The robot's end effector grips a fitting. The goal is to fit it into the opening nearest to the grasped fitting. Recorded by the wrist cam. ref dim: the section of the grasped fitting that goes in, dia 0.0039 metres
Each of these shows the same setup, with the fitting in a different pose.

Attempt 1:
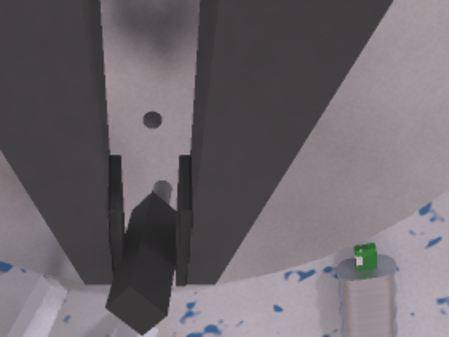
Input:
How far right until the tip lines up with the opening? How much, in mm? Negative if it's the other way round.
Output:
-1.9
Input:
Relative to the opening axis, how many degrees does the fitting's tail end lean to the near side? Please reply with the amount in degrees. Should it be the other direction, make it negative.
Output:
+4

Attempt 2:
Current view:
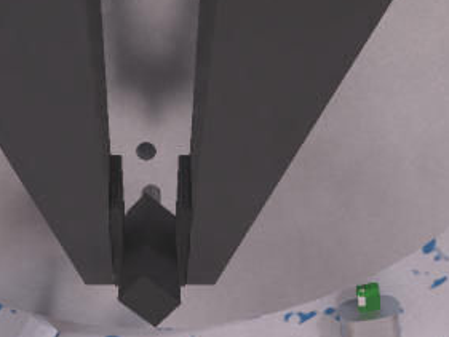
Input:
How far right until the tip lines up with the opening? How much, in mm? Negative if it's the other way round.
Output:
-1.2
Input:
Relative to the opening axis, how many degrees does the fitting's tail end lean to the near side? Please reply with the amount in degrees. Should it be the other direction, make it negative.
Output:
+4
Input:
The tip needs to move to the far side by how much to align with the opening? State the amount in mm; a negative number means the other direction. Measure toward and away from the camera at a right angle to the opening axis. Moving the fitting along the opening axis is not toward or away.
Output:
-0.2

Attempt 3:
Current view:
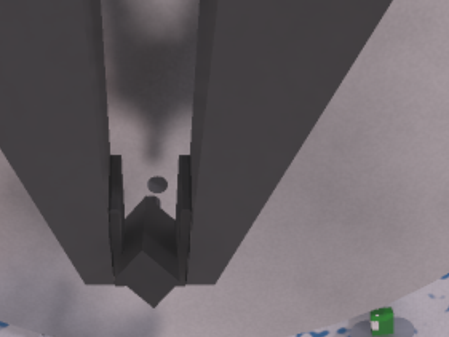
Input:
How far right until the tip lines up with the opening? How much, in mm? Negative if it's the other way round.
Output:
+1.0
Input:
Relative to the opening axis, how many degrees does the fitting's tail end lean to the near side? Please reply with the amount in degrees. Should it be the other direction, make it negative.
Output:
+19
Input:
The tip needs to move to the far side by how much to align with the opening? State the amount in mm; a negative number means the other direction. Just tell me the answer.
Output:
+1.2

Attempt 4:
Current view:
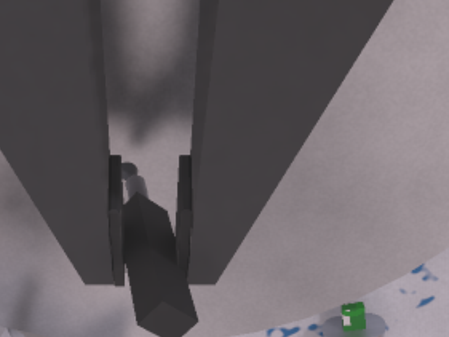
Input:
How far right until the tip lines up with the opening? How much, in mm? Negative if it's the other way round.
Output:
-1.7
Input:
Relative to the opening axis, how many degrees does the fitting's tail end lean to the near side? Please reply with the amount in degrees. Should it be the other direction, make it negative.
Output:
-2
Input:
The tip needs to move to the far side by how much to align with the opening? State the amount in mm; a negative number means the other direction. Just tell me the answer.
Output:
+2.7
